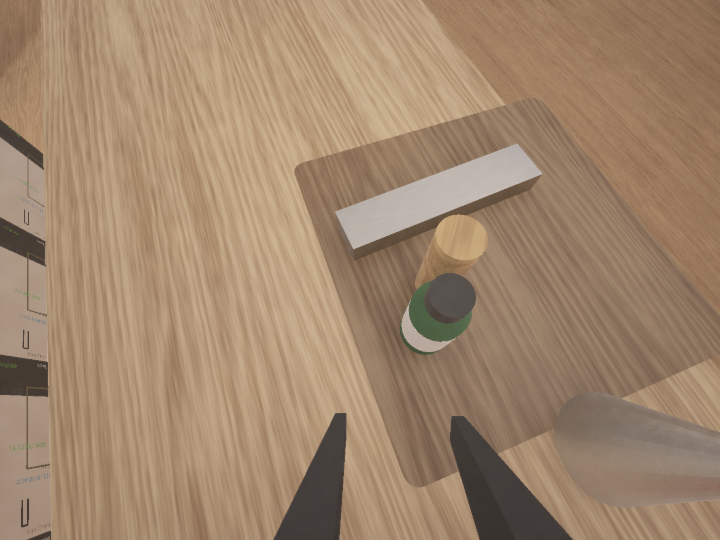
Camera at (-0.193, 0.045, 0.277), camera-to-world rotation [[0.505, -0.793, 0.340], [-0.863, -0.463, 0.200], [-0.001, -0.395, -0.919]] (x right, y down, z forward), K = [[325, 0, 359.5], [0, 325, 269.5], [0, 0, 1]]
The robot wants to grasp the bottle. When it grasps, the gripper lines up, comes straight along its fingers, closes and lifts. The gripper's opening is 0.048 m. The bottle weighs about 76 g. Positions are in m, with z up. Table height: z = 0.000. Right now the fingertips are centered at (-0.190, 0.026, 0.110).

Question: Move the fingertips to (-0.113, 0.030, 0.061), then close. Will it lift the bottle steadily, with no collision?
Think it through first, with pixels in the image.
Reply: Open fingertips: (403, 311) and (473, 312)
Their height above the table: 0.061 m
Way in: clear.
The fingers overlap it by 0.033 m from their tips.
Width at the pads: 0.040 m
Once gripped, the pads press on it head-on.
Weight: about 76 g
Center of mass: (433, 317)
The pads can hold that.
Answer: Yes.

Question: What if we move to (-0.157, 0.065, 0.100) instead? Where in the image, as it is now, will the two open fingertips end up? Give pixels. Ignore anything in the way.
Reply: (318, 327) and (406, 329)

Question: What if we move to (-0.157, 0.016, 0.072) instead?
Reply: (393, 378) and (473, 380)

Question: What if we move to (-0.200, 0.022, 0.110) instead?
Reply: (343, 452) and (450, 455)

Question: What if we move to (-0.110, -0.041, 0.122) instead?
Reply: (554, 343) and (657, 345)

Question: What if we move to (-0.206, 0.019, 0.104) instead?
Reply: (343, 466) and (447, 468)

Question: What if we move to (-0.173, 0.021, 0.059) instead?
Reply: (371, 400) and (449, 402)

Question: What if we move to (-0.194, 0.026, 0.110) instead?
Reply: (341, 433) and (446, 436)

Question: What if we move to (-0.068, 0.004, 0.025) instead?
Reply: (451, 293) and (509, 294)
